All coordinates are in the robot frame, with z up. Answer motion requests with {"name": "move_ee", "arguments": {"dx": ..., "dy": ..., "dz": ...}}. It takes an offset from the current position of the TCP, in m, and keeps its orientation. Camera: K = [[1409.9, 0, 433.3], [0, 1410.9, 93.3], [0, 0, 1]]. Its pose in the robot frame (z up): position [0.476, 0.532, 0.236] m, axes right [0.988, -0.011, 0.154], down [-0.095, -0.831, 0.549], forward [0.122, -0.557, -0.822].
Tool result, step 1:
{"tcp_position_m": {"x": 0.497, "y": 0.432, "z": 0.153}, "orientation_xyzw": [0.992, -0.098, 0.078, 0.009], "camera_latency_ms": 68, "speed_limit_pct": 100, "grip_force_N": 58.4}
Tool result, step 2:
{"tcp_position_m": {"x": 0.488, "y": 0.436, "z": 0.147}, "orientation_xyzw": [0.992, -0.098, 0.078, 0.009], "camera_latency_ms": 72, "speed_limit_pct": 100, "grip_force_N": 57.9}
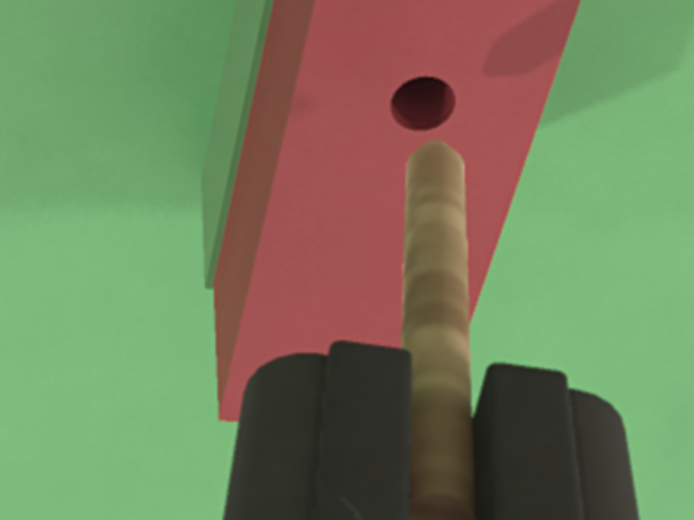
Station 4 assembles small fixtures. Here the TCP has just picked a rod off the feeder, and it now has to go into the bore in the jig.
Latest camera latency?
72 ms
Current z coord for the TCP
0.147 m
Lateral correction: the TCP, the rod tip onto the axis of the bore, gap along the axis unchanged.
{"name": "move_ee", "arguments": {"dx": 0.000, "dy": 0.000, "dz": 0.000}}
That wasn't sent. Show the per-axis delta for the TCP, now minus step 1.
{"x": -0.009, "y": 0.004, "z": -0.006}
